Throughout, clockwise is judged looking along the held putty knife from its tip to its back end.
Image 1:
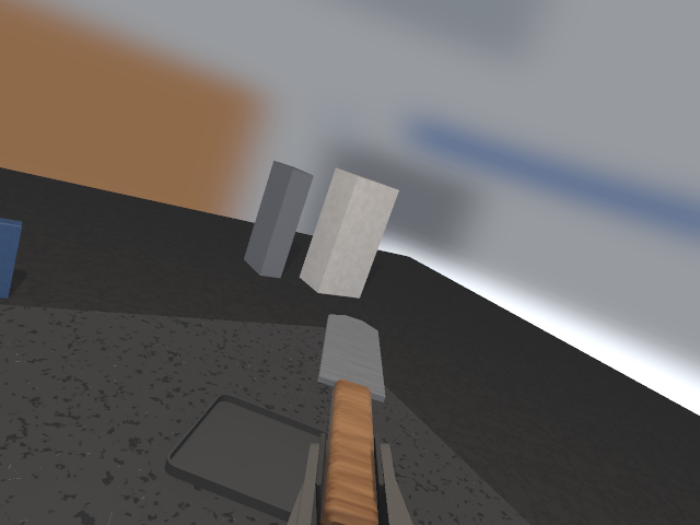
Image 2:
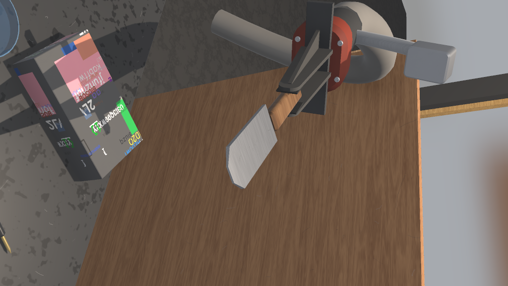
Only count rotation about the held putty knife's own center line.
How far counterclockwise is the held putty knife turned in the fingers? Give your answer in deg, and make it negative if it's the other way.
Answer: +19

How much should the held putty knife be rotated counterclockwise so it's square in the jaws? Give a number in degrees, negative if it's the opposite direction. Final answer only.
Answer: -19
